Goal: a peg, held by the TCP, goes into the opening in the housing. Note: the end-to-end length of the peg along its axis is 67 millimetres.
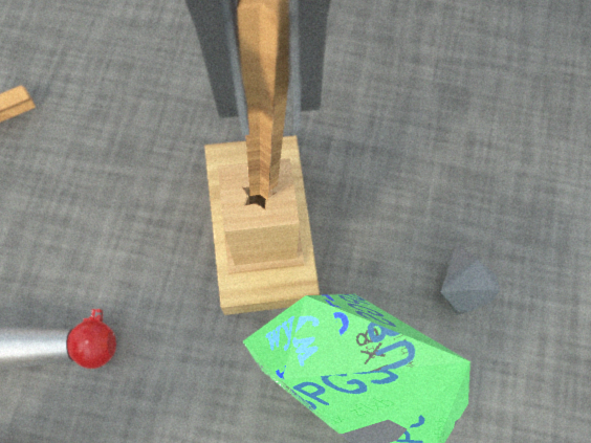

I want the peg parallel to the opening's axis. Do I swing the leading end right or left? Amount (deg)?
Right, 2°

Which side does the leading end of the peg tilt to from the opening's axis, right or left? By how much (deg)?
Left, 2°

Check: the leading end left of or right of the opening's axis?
Right

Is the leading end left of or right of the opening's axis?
Right

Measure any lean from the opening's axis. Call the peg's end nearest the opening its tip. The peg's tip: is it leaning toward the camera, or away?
away

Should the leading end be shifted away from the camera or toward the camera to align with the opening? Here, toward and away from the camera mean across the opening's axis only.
Toward

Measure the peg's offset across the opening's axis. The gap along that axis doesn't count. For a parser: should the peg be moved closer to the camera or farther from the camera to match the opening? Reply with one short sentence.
It should be moved closer to the camera.

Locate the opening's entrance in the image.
(257, 194)

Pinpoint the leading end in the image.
(262, 186)

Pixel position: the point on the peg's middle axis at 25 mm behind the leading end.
(262, 145)

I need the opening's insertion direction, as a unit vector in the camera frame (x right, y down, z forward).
[-0.03, 0.23, 0.97]

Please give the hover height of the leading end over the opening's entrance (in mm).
1.4 mm

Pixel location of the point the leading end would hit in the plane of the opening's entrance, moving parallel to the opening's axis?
(262, 189)

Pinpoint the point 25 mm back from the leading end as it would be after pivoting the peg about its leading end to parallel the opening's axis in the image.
(256, 125)
